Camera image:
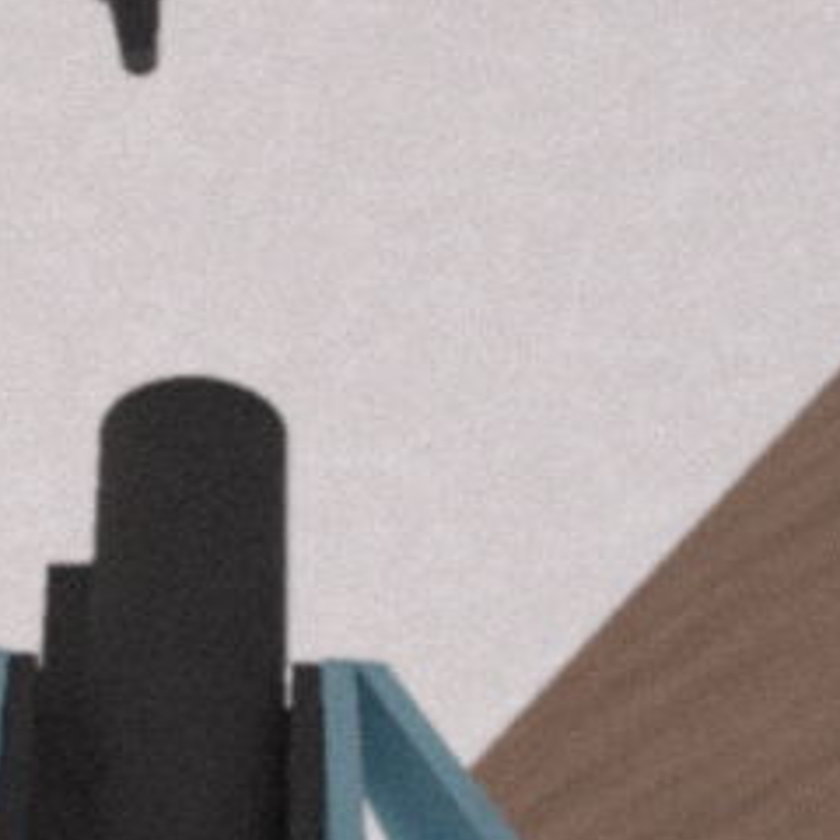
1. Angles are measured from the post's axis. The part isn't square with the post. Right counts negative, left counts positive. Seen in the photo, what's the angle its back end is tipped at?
6°
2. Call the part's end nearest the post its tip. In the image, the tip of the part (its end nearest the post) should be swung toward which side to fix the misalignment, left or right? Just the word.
left
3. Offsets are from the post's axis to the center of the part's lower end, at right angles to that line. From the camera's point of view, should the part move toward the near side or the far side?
Toward the near side.
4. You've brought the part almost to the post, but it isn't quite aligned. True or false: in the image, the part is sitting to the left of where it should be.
False
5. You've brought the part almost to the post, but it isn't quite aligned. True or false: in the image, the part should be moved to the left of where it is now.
True
